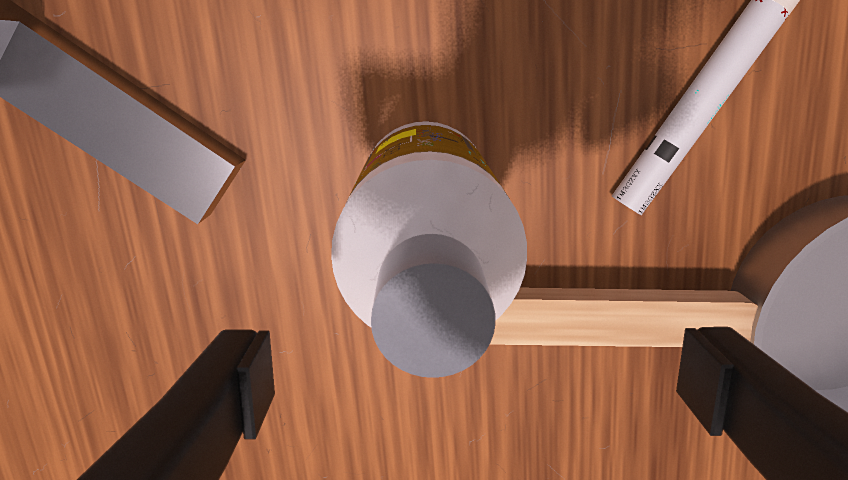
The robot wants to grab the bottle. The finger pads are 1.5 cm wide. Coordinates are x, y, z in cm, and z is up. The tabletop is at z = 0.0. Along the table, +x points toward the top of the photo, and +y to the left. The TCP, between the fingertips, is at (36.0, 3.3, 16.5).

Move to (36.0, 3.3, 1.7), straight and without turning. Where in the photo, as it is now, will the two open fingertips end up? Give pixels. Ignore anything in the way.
(351, 196) and (537, 195)

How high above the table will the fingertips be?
1.7 cm

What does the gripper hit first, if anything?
The bottle

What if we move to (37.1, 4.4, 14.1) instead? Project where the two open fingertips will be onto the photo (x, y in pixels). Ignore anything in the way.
(245, 270) and (592, 268)

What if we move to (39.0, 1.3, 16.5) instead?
(368, 219) and (806, 218)
